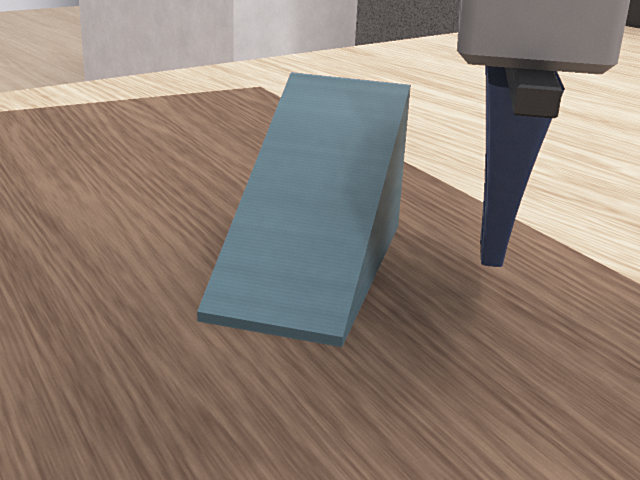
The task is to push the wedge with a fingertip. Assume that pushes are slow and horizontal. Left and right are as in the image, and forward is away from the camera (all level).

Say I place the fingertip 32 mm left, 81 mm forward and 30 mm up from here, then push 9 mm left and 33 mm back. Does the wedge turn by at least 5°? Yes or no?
No
